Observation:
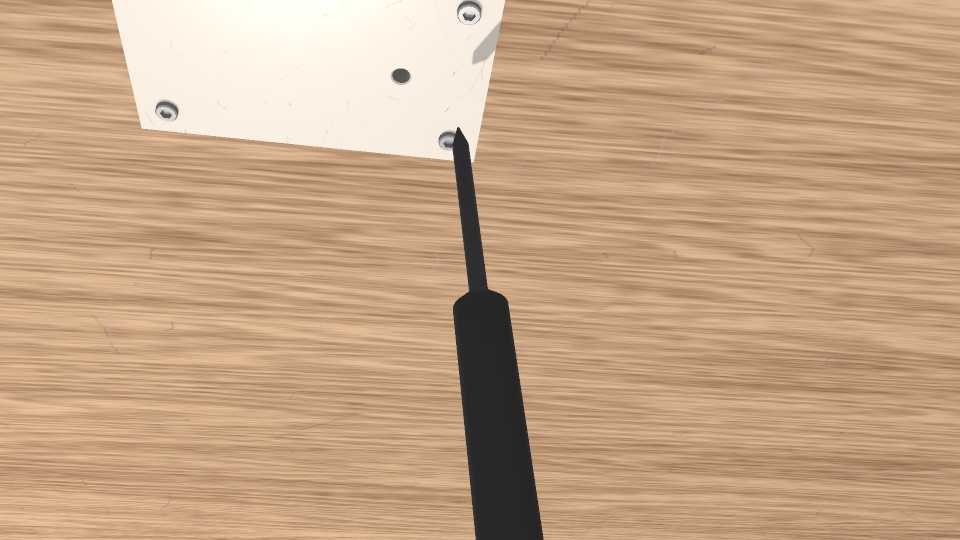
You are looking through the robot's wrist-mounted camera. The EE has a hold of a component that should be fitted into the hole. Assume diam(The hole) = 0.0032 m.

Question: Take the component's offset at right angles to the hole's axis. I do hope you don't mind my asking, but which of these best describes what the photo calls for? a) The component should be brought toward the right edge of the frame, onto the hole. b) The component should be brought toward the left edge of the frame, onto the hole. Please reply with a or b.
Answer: b
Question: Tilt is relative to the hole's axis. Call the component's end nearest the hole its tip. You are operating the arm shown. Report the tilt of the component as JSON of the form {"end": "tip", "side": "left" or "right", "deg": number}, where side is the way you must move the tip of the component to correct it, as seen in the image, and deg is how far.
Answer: {"end": "tip", "side": "right", "deg": 6}
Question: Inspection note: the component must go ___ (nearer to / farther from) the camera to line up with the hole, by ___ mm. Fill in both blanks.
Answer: Nearer to, 1 mm
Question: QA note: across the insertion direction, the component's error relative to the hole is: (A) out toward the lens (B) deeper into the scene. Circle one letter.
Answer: B
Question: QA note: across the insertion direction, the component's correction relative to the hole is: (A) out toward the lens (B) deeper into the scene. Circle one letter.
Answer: A
